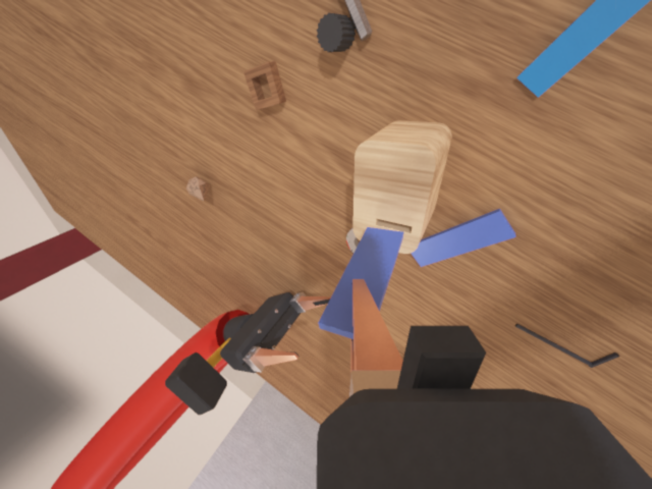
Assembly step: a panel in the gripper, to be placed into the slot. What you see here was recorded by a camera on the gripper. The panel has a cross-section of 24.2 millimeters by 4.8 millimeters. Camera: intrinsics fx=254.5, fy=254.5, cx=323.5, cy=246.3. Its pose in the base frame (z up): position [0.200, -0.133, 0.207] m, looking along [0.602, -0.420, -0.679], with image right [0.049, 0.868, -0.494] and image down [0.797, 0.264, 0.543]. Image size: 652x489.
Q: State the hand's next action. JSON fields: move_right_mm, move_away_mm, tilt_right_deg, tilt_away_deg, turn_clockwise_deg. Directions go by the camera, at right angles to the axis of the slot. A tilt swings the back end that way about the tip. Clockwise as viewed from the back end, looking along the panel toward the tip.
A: {"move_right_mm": 2.4, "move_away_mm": -1.3, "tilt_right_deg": -6, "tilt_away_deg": -2, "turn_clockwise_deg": 3}
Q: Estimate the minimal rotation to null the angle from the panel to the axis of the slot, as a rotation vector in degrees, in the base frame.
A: [5, -4, 0]
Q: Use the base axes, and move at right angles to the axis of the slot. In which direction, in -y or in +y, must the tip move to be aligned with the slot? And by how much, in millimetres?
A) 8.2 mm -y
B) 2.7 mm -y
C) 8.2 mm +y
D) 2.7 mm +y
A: D
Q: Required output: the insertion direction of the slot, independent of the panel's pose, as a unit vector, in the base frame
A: [0.00, 0.00, -1.00]
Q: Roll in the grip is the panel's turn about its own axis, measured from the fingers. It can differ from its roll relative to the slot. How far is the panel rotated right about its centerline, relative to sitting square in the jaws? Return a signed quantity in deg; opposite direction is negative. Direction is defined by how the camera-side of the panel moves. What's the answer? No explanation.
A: -2.4
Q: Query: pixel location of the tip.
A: (385, 232)
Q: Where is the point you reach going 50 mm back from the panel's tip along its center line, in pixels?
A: (362, 286)
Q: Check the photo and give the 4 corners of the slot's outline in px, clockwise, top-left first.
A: (376, 218), (412, 226), (410, 233), (375, 225)
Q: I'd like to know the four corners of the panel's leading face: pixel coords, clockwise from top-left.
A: (367, 226), (403, 231), (403, 237), (367, 232)
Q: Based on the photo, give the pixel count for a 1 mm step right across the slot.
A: 1.5
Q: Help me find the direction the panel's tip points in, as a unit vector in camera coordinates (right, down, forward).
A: [0.40, -0.62, 0.67]
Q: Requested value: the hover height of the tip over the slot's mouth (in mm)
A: 9.2 mm
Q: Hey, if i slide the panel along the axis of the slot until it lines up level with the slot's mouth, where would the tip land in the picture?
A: (389, 225)
